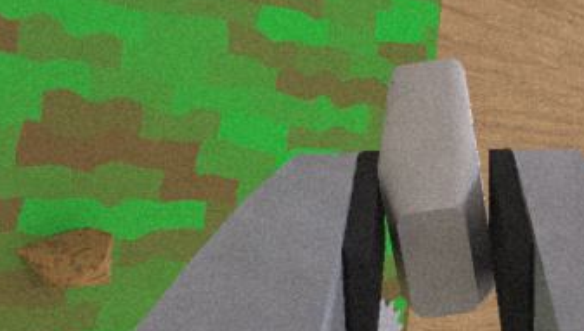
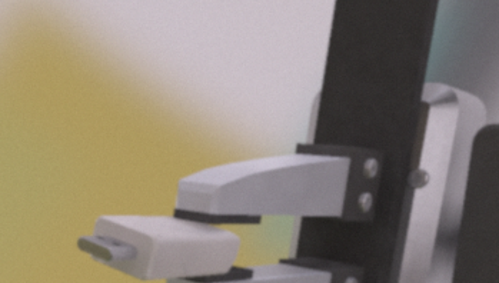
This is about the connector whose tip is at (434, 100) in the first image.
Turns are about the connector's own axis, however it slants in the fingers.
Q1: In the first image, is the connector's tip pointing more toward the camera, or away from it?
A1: Away

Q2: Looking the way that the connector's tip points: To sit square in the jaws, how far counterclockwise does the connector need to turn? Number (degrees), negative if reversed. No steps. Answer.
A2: -8
